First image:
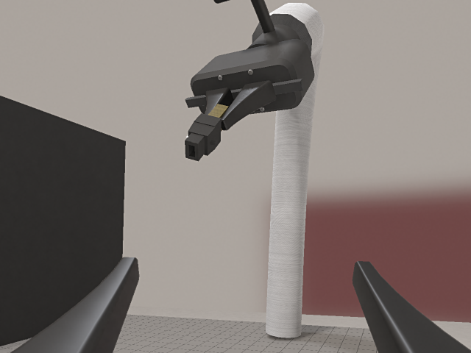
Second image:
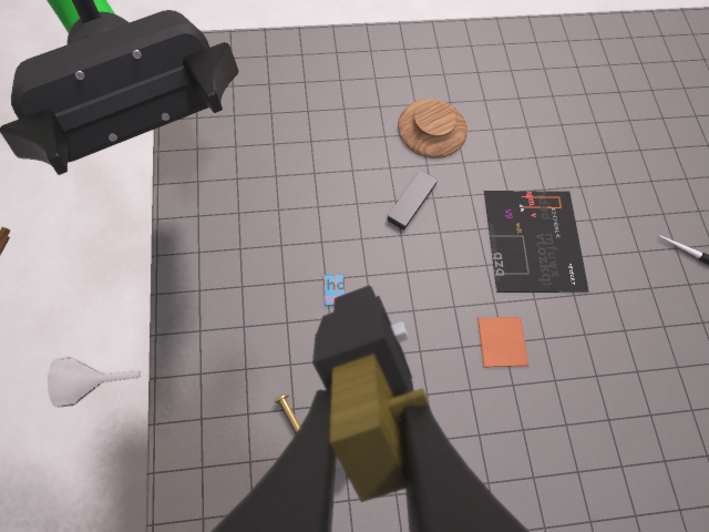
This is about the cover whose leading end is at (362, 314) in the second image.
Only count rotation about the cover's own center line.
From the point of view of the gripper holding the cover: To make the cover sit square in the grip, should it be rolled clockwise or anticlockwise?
Clockwise

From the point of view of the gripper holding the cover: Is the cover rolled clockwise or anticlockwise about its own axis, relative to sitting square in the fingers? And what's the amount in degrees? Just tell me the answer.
22 degrees anticlockwise
